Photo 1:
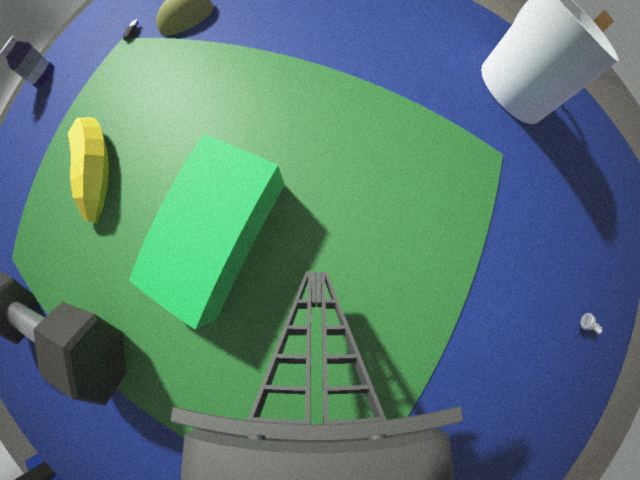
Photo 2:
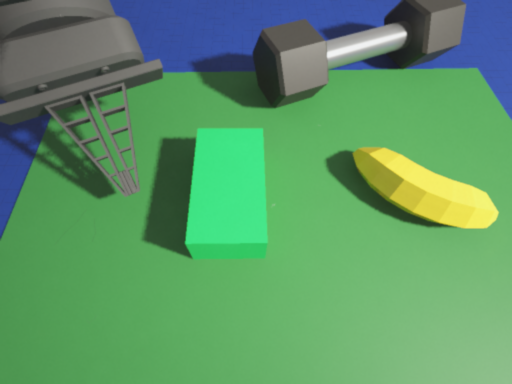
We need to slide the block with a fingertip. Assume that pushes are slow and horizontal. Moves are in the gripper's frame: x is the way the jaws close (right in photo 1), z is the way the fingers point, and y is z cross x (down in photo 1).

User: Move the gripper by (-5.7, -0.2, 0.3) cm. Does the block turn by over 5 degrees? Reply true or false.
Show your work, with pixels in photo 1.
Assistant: The push goes from (316, 274) to (204, 264).
In photo 1, it goes mostly left.
The center of mass is at (205, 229). Projected to the push's height, it's at (199, 227).
The push's line passes below the center of mass.
Pushing left, below the center of mass, turns it clockwise.
Answer: true

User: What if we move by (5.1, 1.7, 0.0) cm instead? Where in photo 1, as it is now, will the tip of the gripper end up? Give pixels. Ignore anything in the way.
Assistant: (408, 291)

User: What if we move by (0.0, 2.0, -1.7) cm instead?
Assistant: (316, 324)
